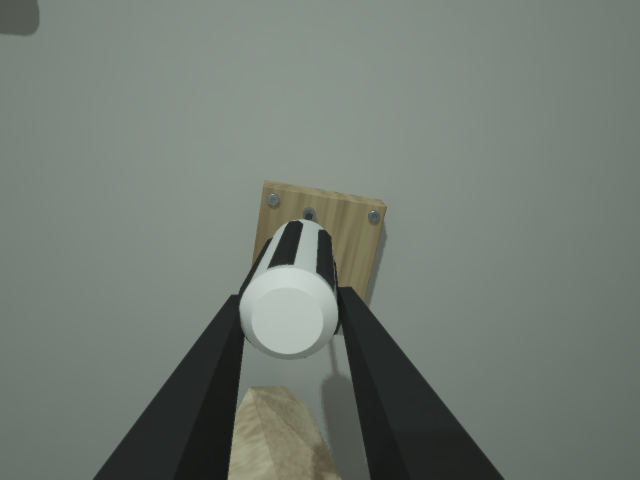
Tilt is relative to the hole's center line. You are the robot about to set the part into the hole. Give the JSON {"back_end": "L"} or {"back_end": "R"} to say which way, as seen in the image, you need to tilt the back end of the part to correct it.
{"back_end": "R"}
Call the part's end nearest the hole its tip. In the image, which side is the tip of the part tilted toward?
Right
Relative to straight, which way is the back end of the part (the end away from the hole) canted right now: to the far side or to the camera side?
Camera side
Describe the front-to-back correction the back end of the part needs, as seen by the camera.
Leaning away from the camera
